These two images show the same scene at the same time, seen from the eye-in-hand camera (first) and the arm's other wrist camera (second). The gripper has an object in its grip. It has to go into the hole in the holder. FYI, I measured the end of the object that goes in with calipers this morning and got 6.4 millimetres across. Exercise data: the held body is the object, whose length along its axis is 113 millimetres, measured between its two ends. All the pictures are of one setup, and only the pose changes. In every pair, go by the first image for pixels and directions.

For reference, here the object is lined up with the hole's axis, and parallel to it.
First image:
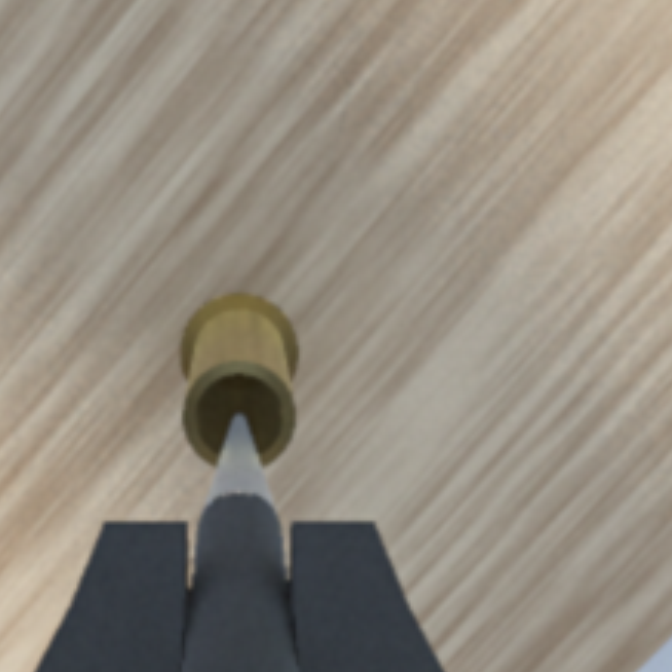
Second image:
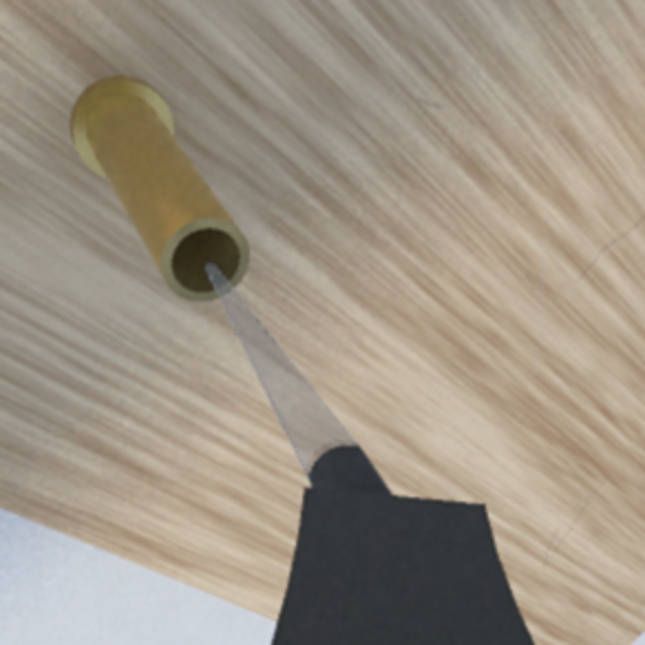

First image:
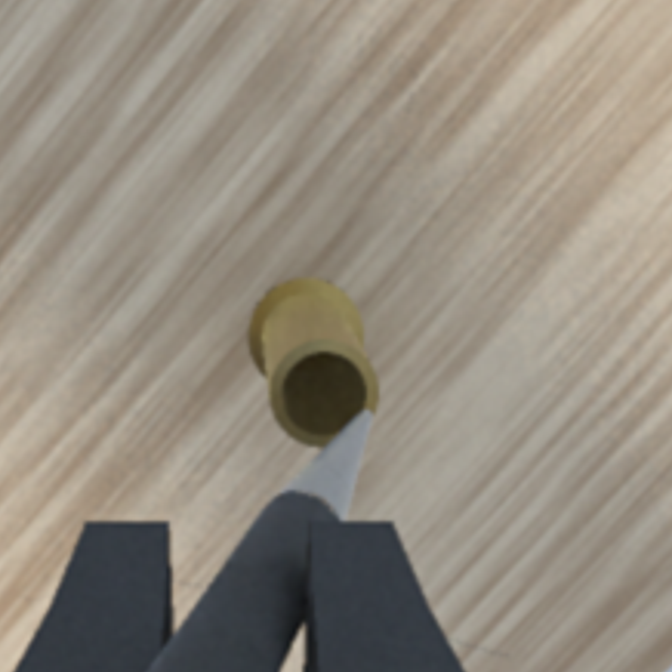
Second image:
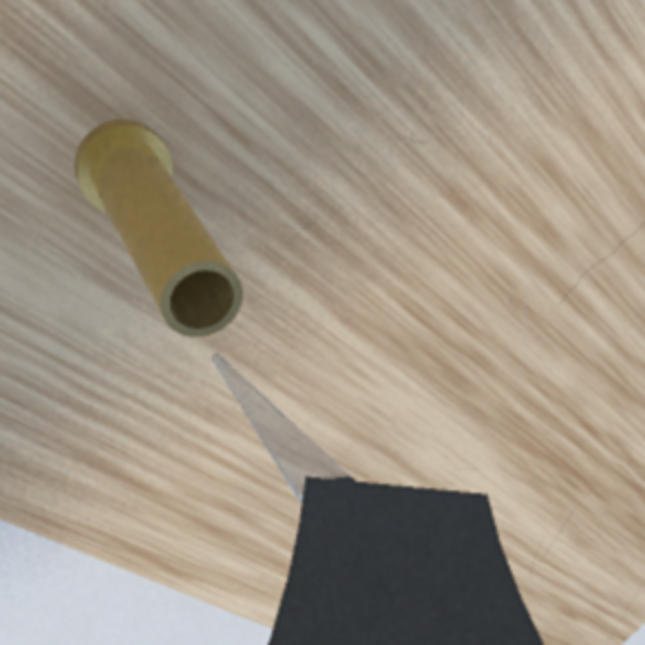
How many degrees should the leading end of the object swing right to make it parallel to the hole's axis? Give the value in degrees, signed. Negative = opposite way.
-11.4
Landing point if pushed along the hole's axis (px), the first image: [359, 400]
